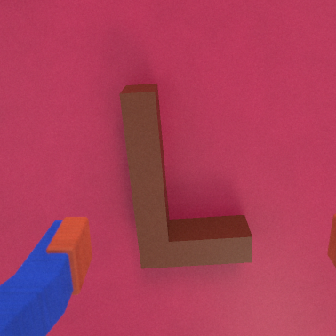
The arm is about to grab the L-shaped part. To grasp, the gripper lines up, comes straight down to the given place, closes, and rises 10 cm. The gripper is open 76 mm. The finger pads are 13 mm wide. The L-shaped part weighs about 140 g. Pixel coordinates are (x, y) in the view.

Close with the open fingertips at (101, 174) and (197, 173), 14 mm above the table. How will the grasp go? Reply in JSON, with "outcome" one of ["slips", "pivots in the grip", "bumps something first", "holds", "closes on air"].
{"outcome": "holds"}
